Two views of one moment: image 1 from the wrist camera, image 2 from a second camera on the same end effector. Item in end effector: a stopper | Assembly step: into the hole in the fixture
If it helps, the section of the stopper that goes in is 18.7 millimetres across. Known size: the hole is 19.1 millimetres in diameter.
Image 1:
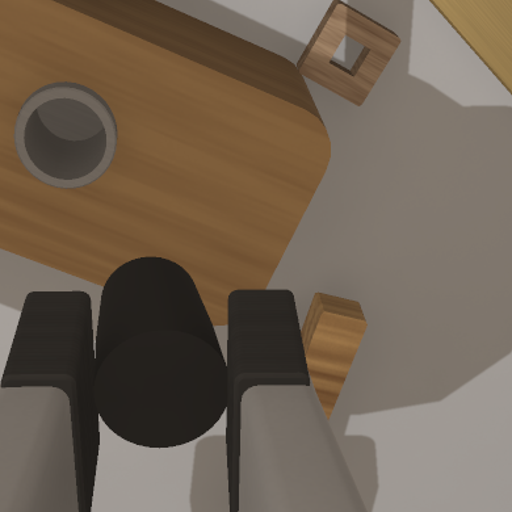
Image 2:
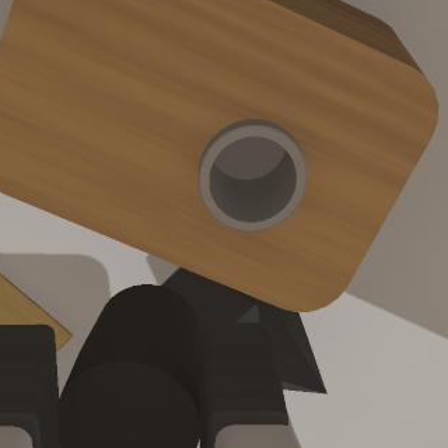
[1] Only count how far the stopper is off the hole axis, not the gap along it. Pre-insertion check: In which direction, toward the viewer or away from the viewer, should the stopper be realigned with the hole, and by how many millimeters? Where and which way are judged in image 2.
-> Away from the viewer, 3.3 mm

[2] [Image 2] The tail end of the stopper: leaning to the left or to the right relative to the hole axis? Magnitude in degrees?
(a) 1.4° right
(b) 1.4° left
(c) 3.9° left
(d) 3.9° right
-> c

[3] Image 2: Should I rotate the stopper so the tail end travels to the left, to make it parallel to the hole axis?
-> no

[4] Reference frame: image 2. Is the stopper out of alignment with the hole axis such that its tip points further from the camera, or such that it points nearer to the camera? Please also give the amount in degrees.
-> further, 0.3°
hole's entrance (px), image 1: (65, 139)
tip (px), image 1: (149, 301)
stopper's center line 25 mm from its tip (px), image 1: (160, 376)
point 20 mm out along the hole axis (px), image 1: (58, 169)
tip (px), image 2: (149, 332)
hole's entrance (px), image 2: (252, 180)
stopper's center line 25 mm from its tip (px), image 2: (130, 411)
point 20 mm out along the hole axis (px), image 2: (257, 212)
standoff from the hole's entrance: 80.5 mm
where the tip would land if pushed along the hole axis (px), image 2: (161, 169)
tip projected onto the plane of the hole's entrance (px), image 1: (151, 148)

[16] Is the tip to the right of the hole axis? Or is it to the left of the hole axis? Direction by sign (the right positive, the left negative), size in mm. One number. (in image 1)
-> +19.9

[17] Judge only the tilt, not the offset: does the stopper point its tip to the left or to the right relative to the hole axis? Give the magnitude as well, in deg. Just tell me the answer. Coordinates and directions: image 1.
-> left, 3.9°
